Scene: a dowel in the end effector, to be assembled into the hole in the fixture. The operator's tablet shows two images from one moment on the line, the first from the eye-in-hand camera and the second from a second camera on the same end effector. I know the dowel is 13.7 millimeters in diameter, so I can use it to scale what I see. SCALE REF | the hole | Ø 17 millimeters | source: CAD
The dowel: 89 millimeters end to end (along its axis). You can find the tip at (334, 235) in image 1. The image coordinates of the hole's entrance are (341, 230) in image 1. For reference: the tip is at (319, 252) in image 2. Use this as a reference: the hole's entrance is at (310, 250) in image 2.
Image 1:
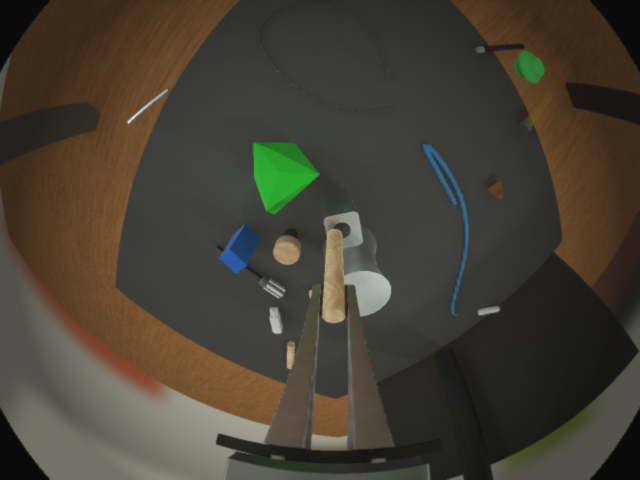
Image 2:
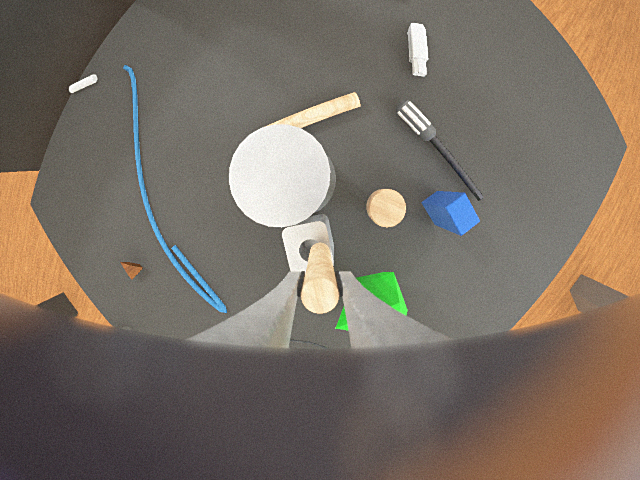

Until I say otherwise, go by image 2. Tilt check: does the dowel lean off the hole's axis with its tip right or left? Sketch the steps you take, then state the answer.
Tip at (319, 252)
50 mm back along its center line: (319, 270)
If it were straight, that would be at (314, 276)
The difference has a component of 5.8 px right
At about 1.98 px/mm, that's 5.8 / 1.98 = 2.9 mm
Its tail end leans asin(2.9 / 50) = 3° that way, so its tip points left
Answer: Left
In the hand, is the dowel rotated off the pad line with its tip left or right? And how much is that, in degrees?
0°
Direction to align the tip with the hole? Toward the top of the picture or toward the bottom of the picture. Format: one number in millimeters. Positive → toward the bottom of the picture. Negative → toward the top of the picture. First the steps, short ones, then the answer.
Tip at (319, 252), hole at (310, 250)
Gap along the axis ≈ 7.6 mm
Pushed straight in, it lands at (320, 249)
Its miss has a component of 1.0 px toward the top of the picture
Scale that way ≈ 1.36 px/mm
Offset = 1.0 / 1.36 = 0.7 mm
Answer: +0.7
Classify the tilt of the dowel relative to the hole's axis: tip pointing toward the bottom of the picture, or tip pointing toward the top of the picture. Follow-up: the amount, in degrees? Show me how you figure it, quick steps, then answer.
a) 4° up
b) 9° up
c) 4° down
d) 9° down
Tip at (319, 252)
50 mm back along its center line: (319, 270)
If it were straight, that would be at (314, 276)
The difference has a component of 5.8 px toward the top of the picture
At about 1.88 px/mm, that's 5.8 / 1.88 = 3.1 mm
Its tail end leans asin(3.1 / 50) = 4° that way, so its tip points toward the bottom of the picture
Answer: c
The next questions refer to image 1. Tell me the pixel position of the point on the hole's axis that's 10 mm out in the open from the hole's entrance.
(342, 235)
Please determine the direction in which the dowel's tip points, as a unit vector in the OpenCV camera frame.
[0.06, -0.55, 0.83]
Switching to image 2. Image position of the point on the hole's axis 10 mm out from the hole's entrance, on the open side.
(309, 254)
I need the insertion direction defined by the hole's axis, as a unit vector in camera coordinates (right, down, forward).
[0.06, -0.19, 0.98]
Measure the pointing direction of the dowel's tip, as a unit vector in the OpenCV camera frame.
[0.00, -0.13, 0.99]
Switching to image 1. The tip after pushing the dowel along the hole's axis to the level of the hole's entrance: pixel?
(334, 231)
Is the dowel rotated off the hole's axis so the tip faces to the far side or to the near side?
Near side
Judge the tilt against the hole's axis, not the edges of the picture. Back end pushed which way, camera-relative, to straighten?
Toward the camera.
